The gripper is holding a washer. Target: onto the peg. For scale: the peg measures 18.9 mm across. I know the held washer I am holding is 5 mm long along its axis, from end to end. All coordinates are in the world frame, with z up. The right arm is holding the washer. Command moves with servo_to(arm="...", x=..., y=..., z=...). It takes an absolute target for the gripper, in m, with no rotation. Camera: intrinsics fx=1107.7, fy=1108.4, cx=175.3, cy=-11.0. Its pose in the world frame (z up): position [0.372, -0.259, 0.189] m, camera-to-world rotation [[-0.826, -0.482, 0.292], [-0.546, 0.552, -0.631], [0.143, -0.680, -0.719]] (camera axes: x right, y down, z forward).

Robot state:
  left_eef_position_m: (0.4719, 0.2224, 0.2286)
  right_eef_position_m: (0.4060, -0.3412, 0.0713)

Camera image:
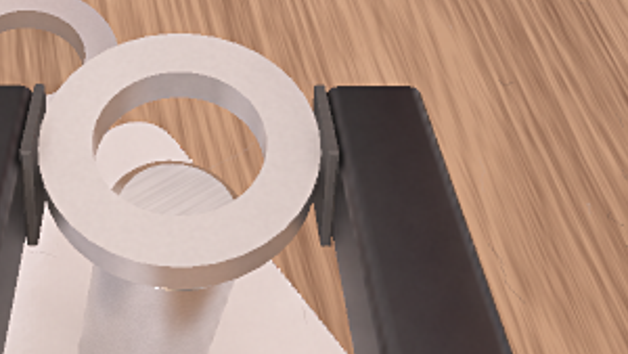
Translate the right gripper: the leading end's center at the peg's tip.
servo_to(arm="right", x=0.4026, y=-0.3364, z=0.0687)
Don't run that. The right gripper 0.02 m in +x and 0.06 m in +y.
servo_to(arm="right", x=0.4260, y=-0.2812, z=0.0713)
